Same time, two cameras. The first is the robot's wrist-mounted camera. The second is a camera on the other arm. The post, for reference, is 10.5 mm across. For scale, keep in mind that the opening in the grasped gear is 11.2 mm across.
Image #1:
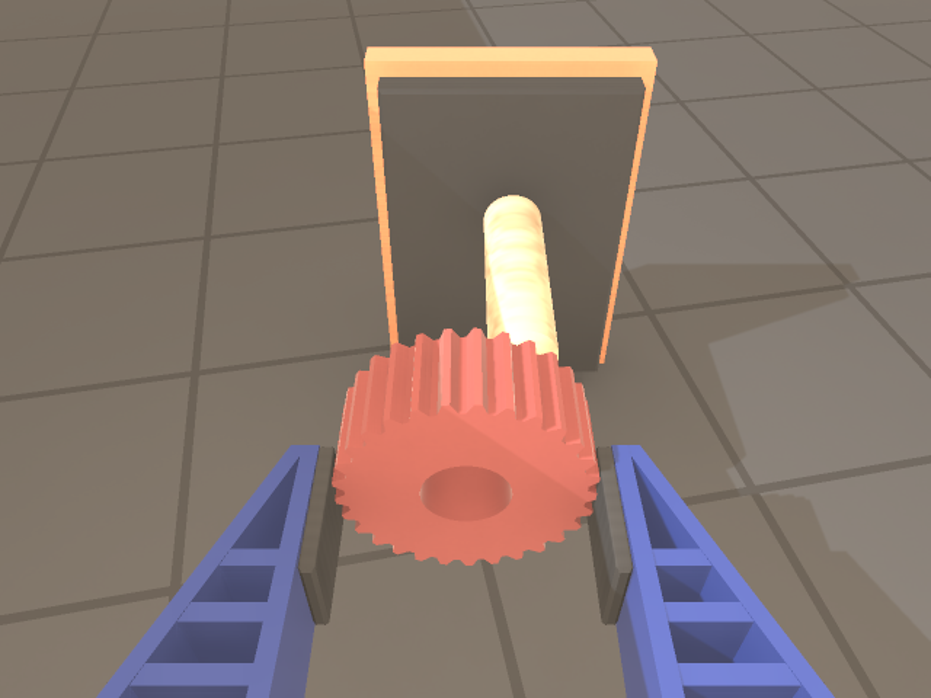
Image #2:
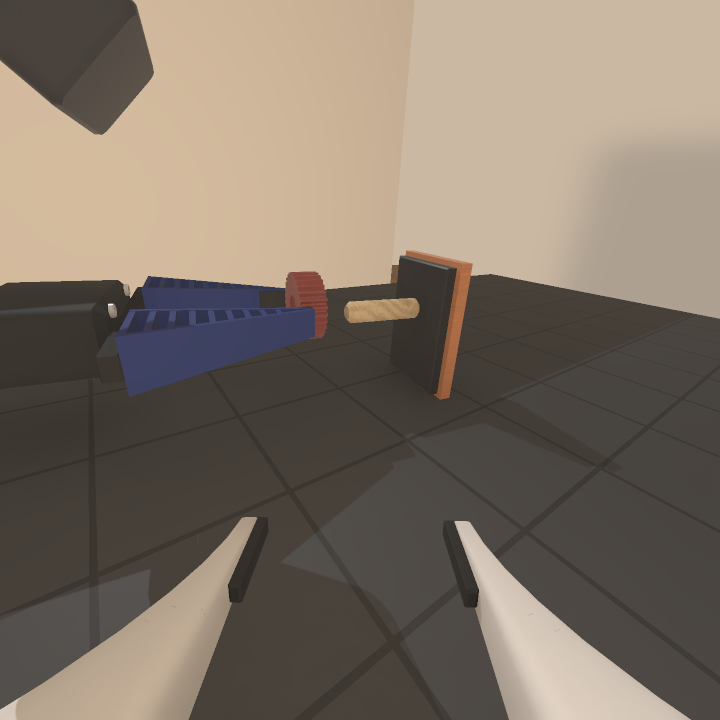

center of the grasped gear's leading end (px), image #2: [317, 305]
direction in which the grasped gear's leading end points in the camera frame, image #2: [0.91, -0.12, 0.40]
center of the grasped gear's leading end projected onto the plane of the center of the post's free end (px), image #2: [340, 303]
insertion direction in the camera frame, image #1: [0.00, -0.68, 0.73]

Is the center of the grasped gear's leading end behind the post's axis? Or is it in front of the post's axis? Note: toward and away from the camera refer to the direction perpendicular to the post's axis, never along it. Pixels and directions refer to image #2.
behind

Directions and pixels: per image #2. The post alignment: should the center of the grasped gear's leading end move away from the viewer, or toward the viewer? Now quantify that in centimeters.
toward, 0.8 cm
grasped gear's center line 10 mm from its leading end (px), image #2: [297, 306]
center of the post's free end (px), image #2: [346, 312]

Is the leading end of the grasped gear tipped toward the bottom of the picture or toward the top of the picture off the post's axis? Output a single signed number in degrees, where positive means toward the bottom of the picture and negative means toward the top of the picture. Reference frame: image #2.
0
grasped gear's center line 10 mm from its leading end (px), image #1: [466, 479]
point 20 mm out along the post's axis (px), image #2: [306, 315]
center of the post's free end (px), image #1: [524, 366]
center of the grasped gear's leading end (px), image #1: [466, 418]
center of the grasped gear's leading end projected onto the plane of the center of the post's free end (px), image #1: [466, 355]
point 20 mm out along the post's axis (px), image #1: [533, 476]

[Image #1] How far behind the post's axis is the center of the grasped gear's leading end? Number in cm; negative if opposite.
-0.3

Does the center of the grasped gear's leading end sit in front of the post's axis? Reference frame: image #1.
yes
